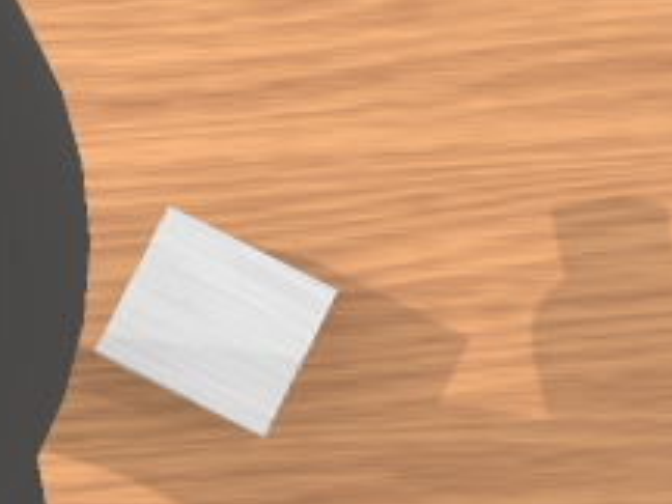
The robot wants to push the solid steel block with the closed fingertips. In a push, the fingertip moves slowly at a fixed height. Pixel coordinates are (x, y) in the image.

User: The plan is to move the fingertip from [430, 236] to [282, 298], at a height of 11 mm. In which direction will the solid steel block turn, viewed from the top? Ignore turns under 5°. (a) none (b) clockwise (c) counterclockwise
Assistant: b
